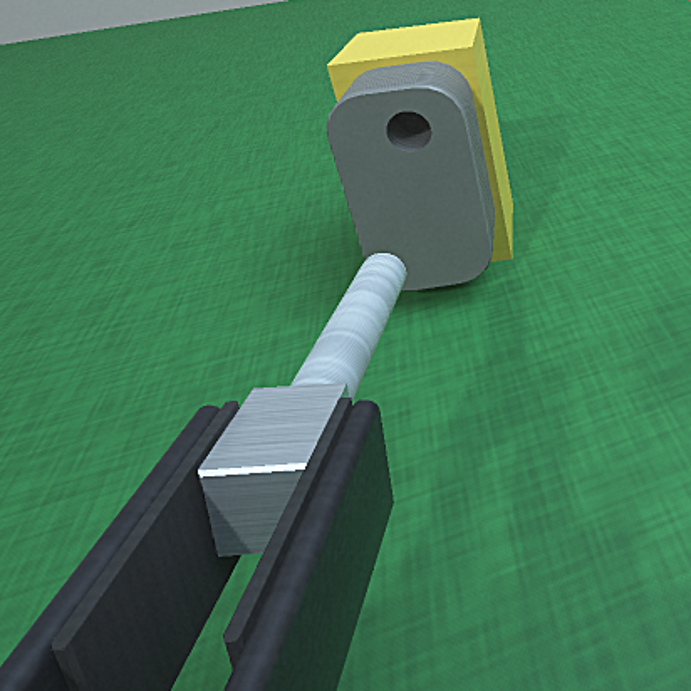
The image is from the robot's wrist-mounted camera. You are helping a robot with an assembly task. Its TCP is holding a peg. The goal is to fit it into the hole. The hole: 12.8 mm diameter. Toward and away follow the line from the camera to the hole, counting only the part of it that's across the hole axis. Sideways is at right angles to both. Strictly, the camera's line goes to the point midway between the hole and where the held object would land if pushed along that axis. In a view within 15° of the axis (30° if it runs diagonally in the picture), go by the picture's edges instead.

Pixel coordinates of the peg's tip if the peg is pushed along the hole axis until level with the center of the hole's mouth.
x=418, y=168
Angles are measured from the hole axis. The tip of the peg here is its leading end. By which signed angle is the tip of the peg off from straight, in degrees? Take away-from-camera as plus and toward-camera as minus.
+7°
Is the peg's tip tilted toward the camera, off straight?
No.
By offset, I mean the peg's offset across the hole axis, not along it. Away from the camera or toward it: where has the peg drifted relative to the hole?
Away from it
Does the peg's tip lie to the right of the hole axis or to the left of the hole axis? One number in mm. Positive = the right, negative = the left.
6
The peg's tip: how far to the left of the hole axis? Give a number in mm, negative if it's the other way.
-6
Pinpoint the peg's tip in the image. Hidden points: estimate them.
x=383, y=273
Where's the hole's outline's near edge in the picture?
x=415, y=112
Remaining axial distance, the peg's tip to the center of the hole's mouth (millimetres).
53 mm
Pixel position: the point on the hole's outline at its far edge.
x=402, y=150
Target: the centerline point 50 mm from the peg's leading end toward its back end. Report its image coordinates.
x=301, y=434
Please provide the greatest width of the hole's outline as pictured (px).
46 px
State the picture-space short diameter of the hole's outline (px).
40 px
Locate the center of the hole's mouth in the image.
x=409, y=131
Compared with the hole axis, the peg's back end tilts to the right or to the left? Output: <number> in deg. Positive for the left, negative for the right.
5
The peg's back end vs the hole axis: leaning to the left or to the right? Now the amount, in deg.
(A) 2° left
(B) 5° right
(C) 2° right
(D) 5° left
D
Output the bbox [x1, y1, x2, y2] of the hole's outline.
[386, 111, 431, 151]
